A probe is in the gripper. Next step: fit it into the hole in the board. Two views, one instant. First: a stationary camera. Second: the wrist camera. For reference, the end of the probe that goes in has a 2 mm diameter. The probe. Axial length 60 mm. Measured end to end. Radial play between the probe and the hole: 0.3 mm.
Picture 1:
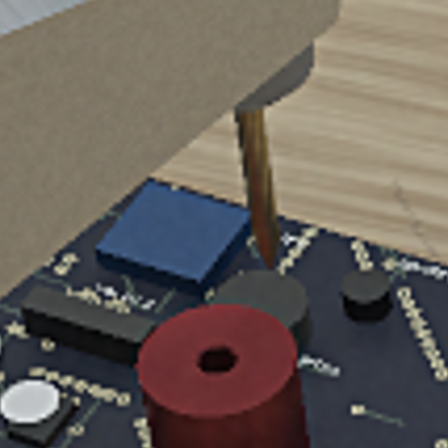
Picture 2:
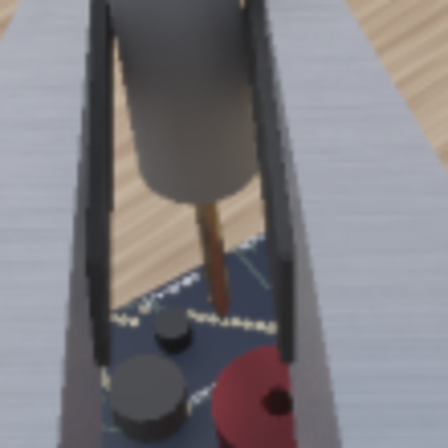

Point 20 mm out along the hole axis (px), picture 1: (181, 147)
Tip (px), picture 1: (271, 268)
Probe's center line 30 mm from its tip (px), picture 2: (184, 61)
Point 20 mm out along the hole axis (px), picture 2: (254, 233)
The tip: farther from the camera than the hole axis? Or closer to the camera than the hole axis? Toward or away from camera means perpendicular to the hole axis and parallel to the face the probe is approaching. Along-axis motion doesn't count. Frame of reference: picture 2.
Farther
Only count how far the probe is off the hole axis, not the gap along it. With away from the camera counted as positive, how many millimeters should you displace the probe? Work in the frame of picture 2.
-7.7 mm
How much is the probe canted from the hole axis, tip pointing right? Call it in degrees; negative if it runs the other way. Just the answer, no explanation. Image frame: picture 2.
-1
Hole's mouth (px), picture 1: (216, 359)
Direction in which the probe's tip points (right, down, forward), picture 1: [-0.01, 0.68, 0.73]
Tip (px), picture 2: (223, 321)
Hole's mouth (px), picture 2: (279, 400)
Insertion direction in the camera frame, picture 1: [-0.01, 0.69, 0.73]
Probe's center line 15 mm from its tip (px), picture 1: (248, 112)
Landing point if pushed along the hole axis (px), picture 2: (225, 332)
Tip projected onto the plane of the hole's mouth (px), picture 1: (273, 283)
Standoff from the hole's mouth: 1.5 mm
